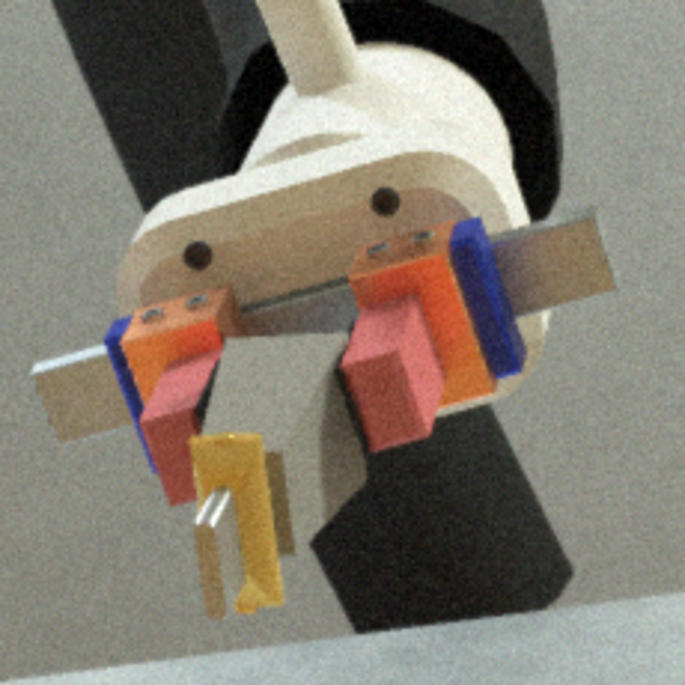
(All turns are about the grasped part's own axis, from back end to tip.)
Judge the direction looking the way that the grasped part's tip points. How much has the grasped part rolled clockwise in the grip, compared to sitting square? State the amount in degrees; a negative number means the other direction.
-12

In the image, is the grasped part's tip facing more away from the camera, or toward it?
toward

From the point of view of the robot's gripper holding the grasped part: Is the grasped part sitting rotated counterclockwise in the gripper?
yes

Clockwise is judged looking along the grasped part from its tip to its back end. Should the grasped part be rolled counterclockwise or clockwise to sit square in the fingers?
counterclockwise
